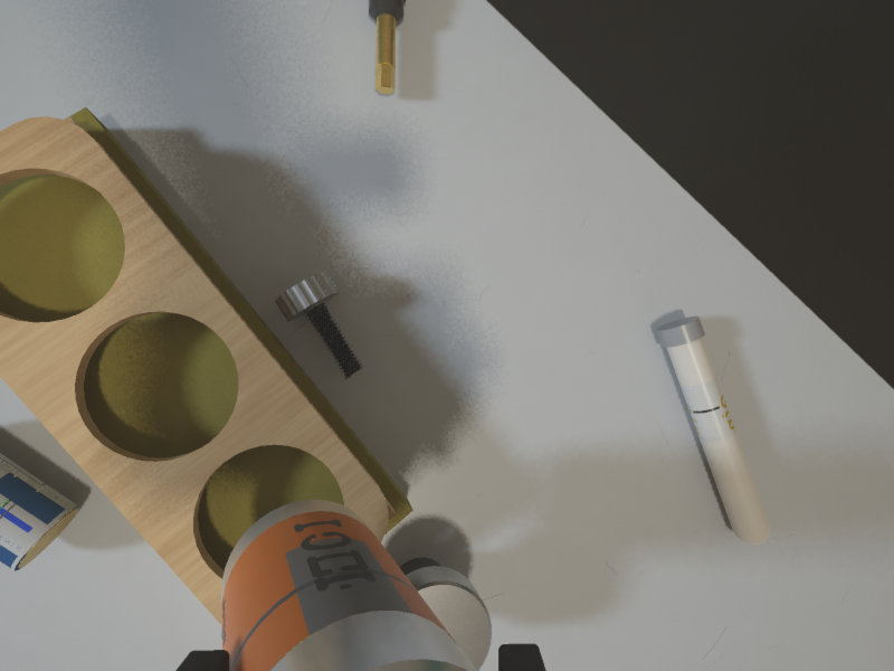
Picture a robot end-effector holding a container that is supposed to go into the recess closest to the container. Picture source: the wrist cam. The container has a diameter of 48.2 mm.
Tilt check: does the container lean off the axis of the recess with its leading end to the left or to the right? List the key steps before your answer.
Leading end at [303, 573]
30 mm back along its center line: [320, 621]
If it were straight, that would be at [296, 620]
The difference has a component of 23.8 px to the right
At about 3.81 px/mm, that's 23.8 / 3.81 = 6.2 mm
Its tail end leans asin(6.2 / 30) = 12° that way, so its leading end points to the left
Final answer: left
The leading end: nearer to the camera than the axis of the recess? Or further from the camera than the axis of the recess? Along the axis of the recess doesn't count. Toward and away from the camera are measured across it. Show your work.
Leading end at [303, 573], recess at [271, 517]
Gap along the axis ≈ 20.1 mm
Pushed straight in, it lands at [307, 549]
Its miss has a component of 25.9 px further from the camera
Scale that way ≈ 2.9 px/mm
Offset = 25.9 / 2.9 = 8.9 mm
Final answer: further
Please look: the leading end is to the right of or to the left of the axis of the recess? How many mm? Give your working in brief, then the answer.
Leading end at [303, 573], recess at [271, 517]
Gap along the axis ≈ 20.1 mm
Pushed straight in, it lands at [307, 549]
Its miss has a component of 42.9 px to the right
Scale that way ≈ 2.87 px/mm
Offset = 42.9 / 2.87 = 14.9 mm
Final answer: right, 14.9 mm
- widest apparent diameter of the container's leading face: 153 px
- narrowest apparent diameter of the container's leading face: 126 px
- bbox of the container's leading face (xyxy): [229, 503, 370, 643]
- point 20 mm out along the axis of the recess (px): [263, 537]
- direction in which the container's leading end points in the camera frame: [-0.40, -0.01, 0.91]
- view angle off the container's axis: 26°
